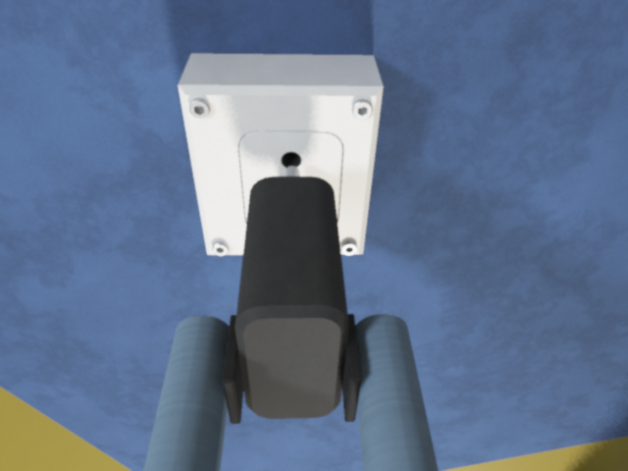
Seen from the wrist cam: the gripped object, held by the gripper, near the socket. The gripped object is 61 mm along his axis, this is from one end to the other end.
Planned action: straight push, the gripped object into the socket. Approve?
Yes. It's lined up and straight, so guide it straight in.
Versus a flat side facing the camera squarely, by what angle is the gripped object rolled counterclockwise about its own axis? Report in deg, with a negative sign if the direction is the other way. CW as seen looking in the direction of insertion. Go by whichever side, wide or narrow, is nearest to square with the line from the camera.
0
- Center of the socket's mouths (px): (291, 186)
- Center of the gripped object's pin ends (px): (292, 197)
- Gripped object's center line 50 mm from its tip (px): (292, 330)
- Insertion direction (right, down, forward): [-0.03, -0.66, 0.75]
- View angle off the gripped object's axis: 37 degrees
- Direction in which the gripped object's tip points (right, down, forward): [-0.03, -0.66, 0.75]
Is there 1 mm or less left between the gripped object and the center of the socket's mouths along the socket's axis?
No
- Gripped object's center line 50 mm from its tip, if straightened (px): (291, 331)
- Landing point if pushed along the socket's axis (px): (292, 187)
